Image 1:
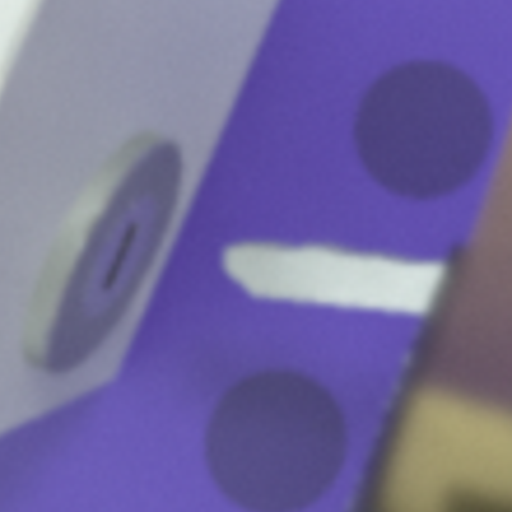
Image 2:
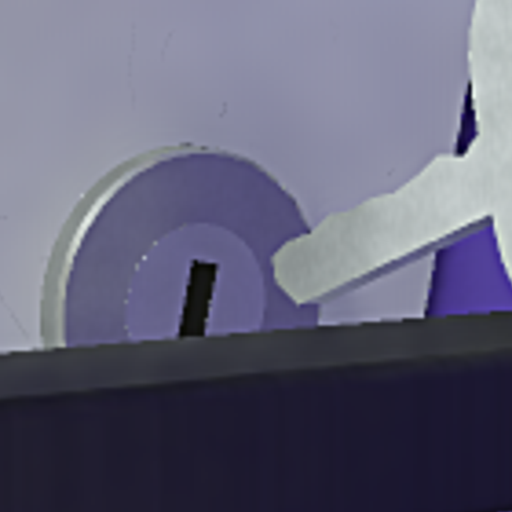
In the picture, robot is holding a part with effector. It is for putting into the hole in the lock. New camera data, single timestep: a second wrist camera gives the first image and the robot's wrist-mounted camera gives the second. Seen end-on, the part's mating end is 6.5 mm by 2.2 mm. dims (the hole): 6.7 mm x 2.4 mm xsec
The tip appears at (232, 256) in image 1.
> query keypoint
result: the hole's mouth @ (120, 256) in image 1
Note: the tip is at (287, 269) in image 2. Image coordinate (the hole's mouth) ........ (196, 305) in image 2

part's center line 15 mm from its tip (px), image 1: (376, 270)
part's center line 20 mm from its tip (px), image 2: (419, 202)
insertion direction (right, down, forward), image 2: [-0.68, -0.06, 0.73]

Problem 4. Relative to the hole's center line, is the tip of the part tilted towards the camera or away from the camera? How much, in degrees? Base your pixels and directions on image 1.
16° away
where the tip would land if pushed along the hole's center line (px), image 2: (209, 255)

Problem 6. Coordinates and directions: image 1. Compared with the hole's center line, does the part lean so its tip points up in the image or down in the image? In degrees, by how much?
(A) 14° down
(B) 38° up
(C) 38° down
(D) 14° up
A

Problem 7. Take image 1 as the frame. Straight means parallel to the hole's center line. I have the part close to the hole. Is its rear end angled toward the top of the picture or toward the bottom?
Top

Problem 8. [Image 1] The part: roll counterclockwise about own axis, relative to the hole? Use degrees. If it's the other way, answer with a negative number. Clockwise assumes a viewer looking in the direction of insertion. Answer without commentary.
+11
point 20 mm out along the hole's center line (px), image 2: (357, 338)

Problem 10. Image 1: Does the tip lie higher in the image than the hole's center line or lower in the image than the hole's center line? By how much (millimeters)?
4 mm higher

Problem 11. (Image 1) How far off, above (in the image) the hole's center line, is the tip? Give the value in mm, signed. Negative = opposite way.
+4
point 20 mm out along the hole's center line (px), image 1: (310, 333)
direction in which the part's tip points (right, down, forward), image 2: [-0.54, 0.27, 0.80]
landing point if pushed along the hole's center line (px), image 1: (137, 218)
